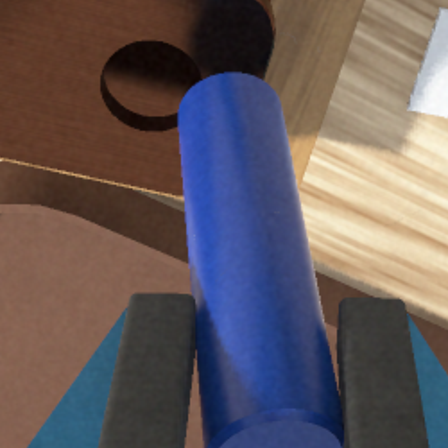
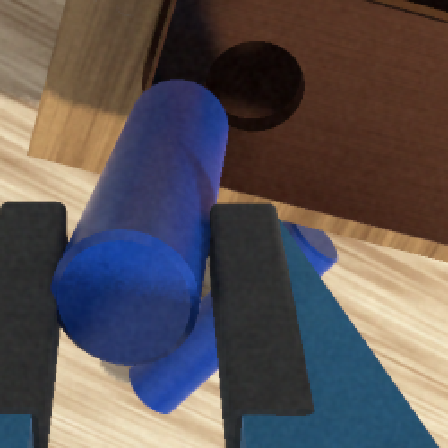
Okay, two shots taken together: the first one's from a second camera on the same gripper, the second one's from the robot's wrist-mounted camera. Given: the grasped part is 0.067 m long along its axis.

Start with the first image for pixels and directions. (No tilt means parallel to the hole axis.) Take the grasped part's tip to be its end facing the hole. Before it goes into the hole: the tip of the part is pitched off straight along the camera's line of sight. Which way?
Toward the lens
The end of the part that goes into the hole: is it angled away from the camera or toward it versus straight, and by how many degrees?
Toward the camera, 8°
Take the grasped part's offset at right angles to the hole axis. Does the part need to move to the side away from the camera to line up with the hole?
Yes
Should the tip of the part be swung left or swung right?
It should be swung right.
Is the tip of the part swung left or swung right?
It's swung left.
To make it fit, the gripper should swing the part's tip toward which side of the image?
Right
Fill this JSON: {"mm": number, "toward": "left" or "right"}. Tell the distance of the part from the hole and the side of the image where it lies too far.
{"mm": 13, "toward": "right"}
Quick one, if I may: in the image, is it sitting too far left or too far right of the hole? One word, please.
right
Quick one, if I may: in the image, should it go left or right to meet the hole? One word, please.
left
